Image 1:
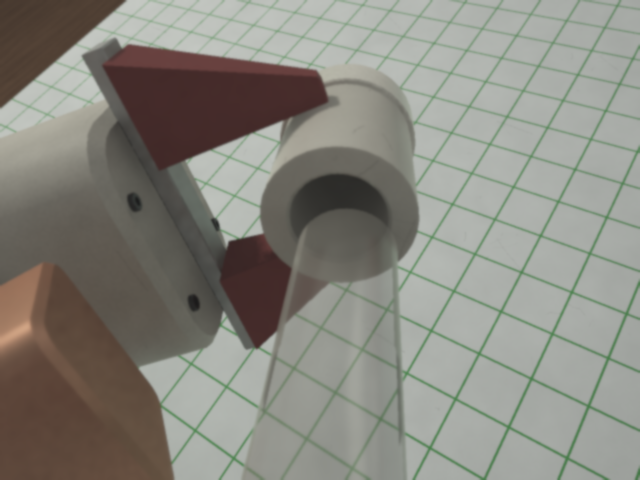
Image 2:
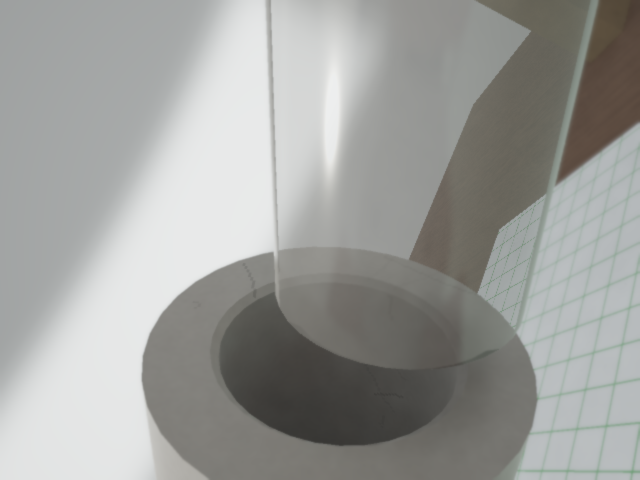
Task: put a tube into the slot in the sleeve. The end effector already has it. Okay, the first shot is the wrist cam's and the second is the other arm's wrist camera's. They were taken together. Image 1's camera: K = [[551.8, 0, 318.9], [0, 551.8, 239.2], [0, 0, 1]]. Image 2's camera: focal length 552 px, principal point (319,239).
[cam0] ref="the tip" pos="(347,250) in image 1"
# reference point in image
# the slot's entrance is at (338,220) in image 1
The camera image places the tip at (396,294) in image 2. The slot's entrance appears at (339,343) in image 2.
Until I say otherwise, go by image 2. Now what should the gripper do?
Tilt the tube's rear end 2 deg right, pivoting on its tip. Shift the tube 5 mm left and 1 mm towards the camera. Then push it straight in.
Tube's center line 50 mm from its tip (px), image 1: (330,419)
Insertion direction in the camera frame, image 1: [0.09, -0.56, 0.83]
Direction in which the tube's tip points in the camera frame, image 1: [0.10, -0.52, 0.85]
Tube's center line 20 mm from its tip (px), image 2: (415,85)
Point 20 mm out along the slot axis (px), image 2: (354,156)
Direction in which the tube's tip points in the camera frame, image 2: [-0.01, 0.87, 0.49]
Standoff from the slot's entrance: 6 mm
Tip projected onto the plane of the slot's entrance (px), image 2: (389,341)
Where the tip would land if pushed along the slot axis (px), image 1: (348,236)

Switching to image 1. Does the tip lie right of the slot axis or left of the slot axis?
Right

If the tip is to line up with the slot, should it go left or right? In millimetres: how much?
Left, 3 mm
